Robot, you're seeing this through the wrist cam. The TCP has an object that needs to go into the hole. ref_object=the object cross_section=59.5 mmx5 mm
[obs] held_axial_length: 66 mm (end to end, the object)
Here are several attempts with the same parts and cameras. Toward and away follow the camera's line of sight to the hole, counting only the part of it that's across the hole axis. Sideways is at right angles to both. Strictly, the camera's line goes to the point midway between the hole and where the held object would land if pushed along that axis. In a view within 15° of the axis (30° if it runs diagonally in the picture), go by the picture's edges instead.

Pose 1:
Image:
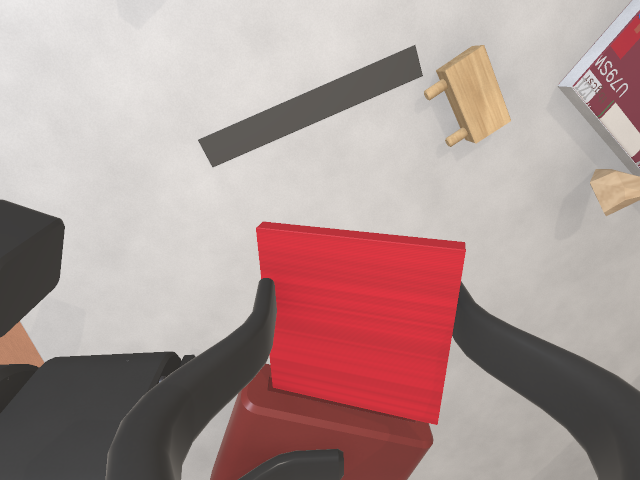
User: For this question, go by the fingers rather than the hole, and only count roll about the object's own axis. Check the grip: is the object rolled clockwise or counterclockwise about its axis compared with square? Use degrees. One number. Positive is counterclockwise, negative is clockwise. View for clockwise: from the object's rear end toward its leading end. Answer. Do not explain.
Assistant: -18

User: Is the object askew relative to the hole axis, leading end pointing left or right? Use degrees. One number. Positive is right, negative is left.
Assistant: +18

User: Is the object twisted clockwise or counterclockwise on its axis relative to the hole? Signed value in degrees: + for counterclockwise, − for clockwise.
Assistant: -18
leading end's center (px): (351, 400)
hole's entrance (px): (344, 399)

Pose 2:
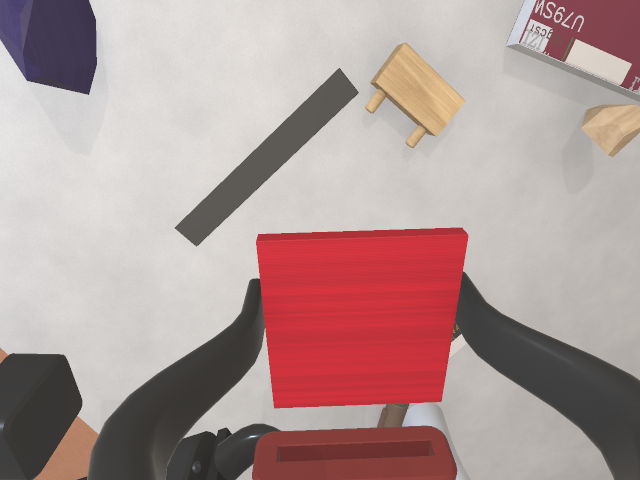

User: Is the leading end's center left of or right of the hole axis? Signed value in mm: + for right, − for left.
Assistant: 0.0

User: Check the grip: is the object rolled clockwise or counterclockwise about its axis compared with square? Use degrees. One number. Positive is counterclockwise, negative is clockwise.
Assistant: 0

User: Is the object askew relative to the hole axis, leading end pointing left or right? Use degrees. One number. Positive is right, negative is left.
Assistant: 0

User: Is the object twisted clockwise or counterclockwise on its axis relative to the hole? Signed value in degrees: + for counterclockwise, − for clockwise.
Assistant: 0

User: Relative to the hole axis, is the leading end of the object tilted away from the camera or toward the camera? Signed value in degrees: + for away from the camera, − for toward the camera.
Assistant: 0
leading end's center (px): (357, 399)
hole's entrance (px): (355, 450)

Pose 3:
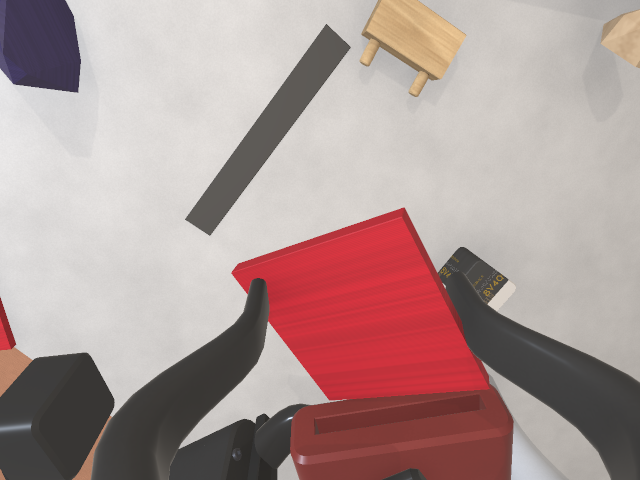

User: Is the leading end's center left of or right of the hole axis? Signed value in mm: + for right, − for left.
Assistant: +2.4

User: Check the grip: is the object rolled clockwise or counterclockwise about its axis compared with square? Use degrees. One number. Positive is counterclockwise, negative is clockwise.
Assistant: -21

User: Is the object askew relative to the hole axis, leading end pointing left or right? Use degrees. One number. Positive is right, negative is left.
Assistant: +19

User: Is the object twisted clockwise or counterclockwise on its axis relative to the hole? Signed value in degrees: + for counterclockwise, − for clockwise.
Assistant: -21
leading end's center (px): (401, 389)
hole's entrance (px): (398, 413)

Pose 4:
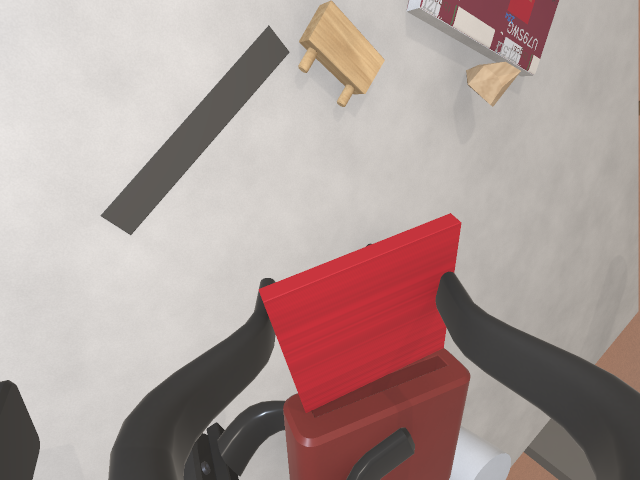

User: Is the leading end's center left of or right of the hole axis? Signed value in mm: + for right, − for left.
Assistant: -3.1

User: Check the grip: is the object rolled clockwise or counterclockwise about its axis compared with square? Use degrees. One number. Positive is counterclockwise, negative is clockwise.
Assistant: +20

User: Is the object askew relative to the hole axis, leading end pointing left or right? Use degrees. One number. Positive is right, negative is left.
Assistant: +4

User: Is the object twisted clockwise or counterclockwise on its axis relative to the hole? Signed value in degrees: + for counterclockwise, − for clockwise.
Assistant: -3

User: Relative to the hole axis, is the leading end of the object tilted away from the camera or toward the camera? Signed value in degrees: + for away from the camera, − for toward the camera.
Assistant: +17
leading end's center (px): (374, 374)
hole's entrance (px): (381, 383)

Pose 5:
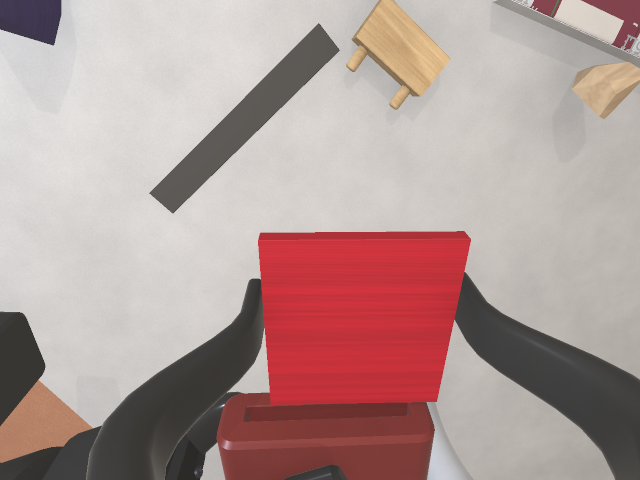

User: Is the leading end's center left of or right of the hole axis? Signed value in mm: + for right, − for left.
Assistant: +9.3

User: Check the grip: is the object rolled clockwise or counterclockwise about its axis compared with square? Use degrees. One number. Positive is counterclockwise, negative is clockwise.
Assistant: 0

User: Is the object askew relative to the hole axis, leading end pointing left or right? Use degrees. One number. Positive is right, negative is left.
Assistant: -2

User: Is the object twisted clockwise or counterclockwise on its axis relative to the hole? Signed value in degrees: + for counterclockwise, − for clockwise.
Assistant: 0

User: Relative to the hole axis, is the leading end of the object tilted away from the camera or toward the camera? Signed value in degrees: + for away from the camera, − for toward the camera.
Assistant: +1
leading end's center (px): (353, 397)
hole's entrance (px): (328, 410)

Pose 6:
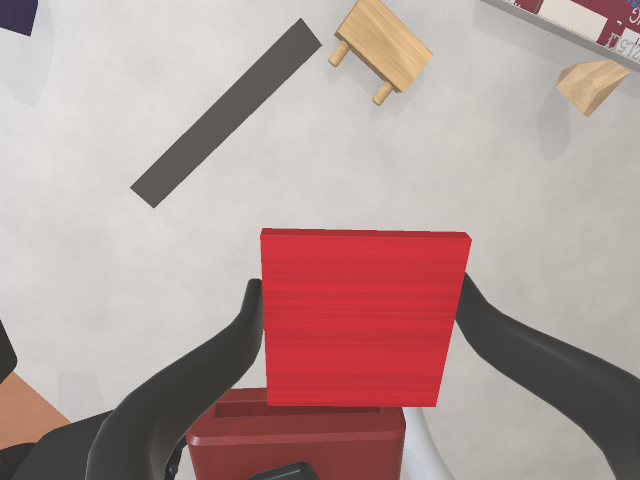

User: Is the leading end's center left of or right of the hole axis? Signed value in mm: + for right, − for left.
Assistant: +18.8

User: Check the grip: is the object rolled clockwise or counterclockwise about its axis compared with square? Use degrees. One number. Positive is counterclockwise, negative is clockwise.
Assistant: -1

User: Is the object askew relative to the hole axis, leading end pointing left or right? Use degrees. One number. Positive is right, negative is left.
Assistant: -2

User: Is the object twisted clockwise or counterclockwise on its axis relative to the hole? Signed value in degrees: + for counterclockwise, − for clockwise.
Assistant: -1

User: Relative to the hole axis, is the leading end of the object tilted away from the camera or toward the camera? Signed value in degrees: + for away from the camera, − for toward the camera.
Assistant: -1
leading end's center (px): (351, 401)
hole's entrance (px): (299, 406)
